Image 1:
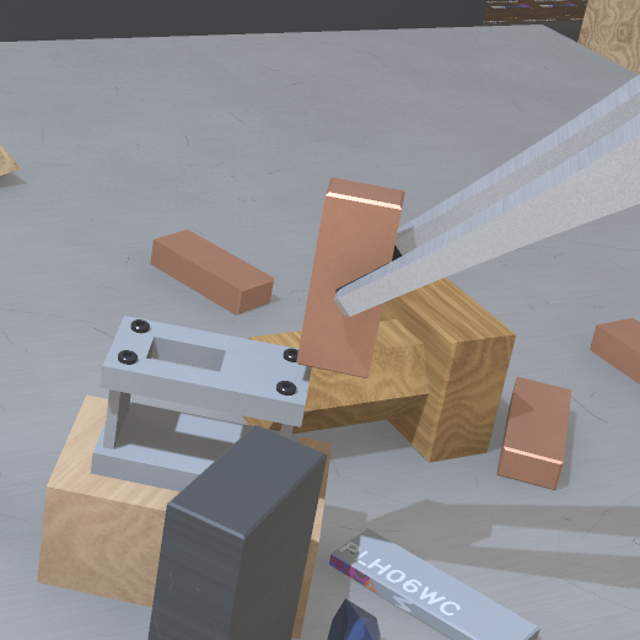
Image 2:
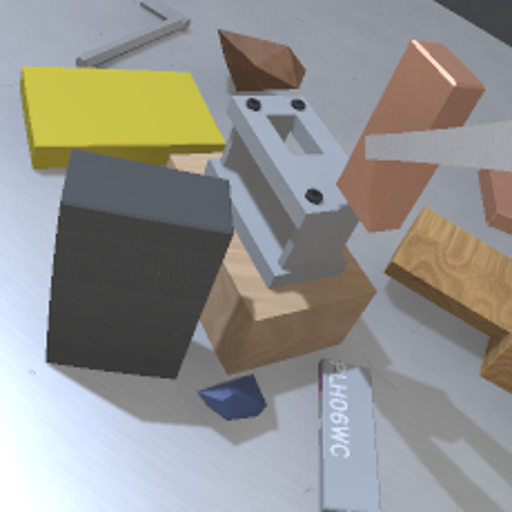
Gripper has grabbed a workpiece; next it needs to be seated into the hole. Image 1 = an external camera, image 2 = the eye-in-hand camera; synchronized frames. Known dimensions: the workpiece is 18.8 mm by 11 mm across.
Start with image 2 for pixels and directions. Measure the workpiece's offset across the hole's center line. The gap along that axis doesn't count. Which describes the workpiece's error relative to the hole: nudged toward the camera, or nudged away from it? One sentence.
It's nudged toward the camera.
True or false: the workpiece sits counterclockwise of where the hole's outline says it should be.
False.
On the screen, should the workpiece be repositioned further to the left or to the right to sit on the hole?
It should be repositioned further to the left.
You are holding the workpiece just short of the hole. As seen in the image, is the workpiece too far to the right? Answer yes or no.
Yes
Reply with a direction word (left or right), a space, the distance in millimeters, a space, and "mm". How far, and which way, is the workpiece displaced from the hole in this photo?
right 29.0 mm
